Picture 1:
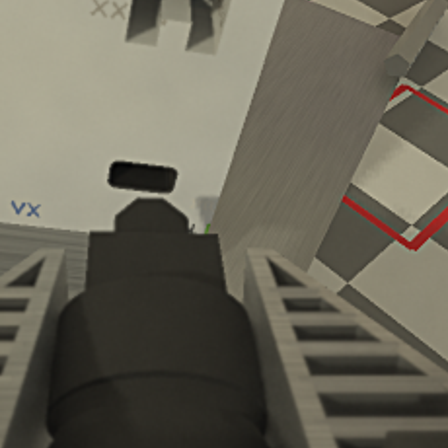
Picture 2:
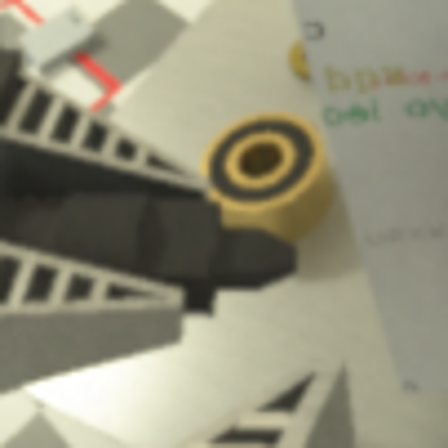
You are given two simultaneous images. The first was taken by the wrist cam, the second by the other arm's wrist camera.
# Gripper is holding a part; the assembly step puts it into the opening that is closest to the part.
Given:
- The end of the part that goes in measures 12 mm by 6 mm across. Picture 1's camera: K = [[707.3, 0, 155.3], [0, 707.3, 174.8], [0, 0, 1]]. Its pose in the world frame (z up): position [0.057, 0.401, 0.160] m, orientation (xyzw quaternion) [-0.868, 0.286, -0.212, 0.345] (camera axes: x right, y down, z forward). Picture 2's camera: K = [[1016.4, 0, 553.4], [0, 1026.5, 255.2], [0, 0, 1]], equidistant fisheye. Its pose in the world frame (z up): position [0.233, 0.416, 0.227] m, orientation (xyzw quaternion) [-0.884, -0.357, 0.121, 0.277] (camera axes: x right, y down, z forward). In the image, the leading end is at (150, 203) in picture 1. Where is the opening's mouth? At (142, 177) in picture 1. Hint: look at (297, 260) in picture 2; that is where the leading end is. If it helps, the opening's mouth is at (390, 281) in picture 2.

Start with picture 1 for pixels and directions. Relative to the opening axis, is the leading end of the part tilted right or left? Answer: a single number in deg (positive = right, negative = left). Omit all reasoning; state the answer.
-1

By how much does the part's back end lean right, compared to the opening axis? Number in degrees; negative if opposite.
1

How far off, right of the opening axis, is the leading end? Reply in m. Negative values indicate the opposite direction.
0.0015
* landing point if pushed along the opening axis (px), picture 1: (150, 141)
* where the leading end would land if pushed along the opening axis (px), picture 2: (383, 253)
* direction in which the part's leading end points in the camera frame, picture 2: [0.98, 0.03, 0.18]

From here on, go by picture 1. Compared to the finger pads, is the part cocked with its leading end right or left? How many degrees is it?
left, 2°
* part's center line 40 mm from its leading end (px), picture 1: (156, 389)
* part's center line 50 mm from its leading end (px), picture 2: (43, 253)
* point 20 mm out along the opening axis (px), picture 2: (290, 289)

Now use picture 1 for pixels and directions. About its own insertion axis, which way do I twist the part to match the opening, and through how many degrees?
Clockwise, through 7 degrees.

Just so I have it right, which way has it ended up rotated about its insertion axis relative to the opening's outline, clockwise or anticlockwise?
Anticlockwise
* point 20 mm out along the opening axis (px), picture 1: (140, 255)

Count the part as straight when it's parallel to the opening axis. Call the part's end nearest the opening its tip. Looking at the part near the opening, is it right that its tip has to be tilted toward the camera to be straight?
Yes

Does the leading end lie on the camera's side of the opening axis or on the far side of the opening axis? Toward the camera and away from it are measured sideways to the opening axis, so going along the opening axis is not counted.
camera's side

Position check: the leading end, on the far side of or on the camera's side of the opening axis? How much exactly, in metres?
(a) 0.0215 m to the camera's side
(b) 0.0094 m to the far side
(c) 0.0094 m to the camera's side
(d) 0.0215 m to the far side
c

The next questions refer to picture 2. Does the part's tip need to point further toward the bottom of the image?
No

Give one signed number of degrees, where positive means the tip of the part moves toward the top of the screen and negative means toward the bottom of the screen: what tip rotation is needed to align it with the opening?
6
